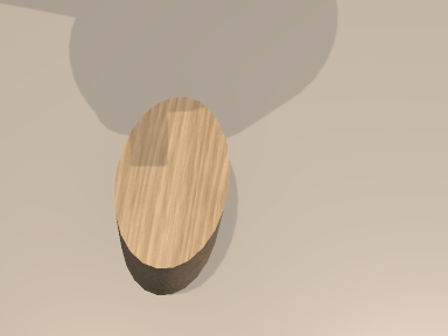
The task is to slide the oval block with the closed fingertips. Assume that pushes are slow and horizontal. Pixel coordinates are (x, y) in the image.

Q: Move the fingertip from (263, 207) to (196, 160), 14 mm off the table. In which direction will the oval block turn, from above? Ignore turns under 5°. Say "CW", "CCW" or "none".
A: CCW
